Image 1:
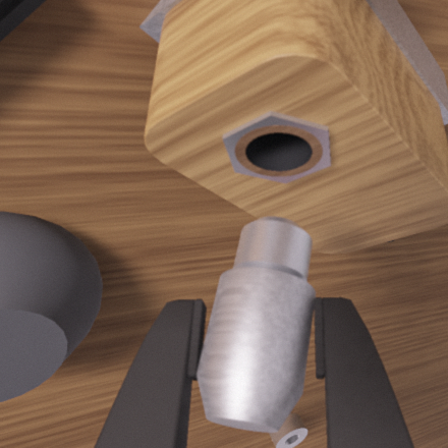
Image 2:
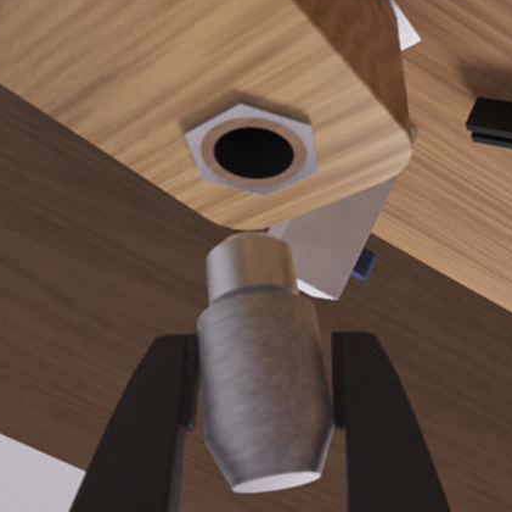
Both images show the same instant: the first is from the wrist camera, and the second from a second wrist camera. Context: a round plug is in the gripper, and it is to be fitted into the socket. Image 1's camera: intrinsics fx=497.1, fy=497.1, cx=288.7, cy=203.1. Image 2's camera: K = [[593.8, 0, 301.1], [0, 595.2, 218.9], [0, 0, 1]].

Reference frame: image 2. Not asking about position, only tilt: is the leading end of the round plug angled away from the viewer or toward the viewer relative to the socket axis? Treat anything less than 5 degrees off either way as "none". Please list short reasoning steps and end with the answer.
If it were straight, the round plug would be seen about 59° from end-on
It's seen about 60° from end-on
Its rear end leans 60 - 59 = 1° away from the viewer, so its leading end points toward the viewer
Answer: none

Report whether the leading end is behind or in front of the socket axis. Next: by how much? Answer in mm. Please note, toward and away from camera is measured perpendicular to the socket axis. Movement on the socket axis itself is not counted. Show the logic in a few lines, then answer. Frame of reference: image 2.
Image 2: leading end at (248, 247), socket at (253, 154)
Image 1: leading end at (278, 229), socket at (278, 152)
Let g be the gap along the axis, d the offset away from image 2's camera, and s the offset to the right in image 2
s ≈ 0.2 mm
In image 2 it looks 17.0 mm out along the axis: 0.77 g + 0.64 d = 17.0
In image 1 it looks 16.8 mm out along the axis: 0.82 g - 0.58 d - 0.05 s = 16.8
Solving: g = 21.2 mm, d = 1.0 mm
Answer: behind, 1.0 mm

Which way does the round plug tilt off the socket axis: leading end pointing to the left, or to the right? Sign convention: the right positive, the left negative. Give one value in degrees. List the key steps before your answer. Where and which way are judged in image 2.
Leading end at (248, 247)
30 mm back along its center line: (268, 411)
If it were straight, that would be at (236, 412)
The difference has a component of 31.6 px to the right
At about 6.38 px/mm, that's 31.6 / 6.38 = 5.0 mm
Its rear end leans asin(5.0 / 30) = 10° that way, so its leading end points to the left
Answer: -10
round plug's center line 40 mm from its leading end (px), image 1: (242, 422)
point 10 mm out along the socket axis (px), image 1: (278, 187)
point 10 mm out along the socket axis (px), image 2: (251, 194)
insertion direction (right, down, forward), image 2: [0.01, -0.83, 0.55]
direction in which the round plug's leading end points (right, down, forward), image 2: [-0.15, -0.84, 0.52]
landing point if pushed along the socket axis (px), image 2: (254, 157)
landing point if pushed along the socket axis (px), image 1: (278, 150)

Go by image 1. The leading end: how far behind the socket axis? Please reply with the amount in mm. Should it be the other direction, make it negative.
-1.0
